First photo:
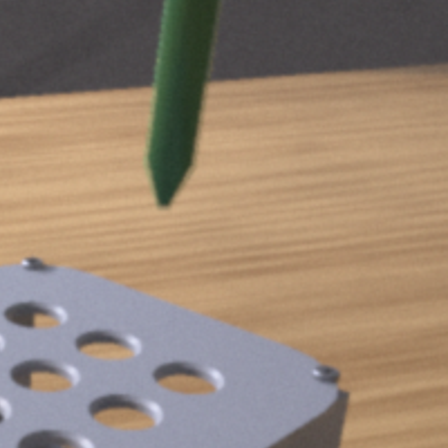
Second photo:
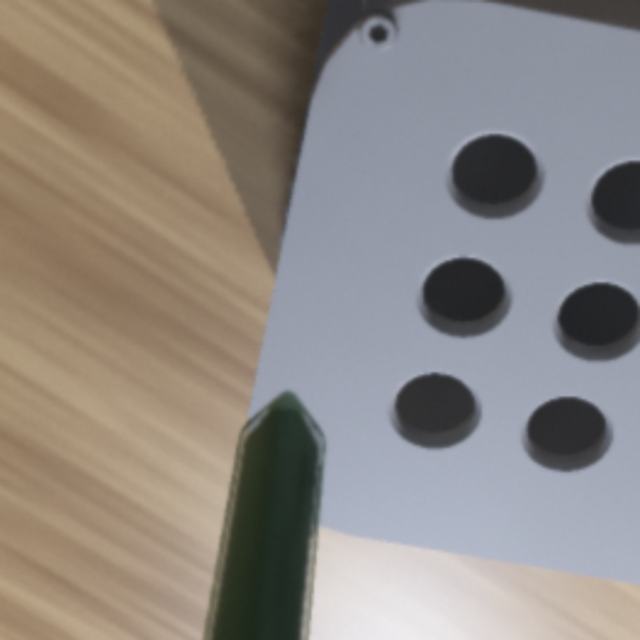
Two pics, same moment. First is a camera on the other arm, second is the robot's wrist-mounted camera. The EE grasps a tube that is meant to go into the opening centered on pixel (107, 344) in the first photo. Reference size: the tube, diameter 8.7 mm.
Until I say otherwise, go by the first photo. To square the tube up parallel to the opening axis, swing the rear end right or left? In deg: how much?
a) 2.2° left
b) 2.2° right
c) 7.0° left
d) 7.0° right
a
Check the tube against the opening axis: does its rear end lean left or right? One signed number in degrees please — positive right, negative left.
2.2
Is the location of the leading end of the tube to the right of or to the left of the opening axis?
right
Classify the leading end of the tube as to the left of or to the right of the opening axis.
right
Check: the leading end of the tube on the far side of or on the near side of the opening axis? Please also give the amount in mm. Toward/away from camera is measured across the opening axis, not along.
far side, 17.2 mm
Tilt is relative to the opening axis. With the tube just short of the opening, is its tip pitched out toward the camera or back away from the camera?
Back away from the camera
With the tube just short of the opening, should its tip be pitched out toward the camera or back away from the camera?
Out toward the camera
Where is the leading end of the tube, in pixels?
(162, 208)
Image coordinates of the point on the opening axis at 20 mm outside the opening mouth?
(117, 232)
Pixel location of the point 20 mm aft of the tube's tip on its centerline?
(179, 94)
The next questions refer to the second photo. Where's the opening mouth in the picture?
(464, 296)
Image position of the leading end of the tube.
(287, 399)
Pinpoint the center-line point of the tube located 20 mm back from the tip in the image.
(270, 527)
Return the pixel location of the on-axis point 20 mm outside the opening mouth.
(467, 406)
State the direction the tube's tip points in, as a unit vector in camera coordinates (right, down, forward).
[-0.02, -0.31, 0.95]
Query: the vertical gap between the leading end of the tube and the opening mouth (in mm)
18.3 mm
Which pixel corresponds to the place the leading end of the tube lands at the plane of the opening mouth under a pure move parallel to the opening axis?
(302, 300)
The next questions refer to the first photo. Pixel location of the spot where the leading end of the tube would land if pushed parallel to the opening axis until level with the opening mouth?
(152, 306)
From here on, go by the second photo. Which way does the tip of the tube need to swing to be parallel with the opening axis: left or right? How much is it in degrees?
right, 0.7°
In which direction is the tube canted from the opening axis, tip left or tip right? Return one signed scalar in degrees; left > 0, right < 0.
0.7
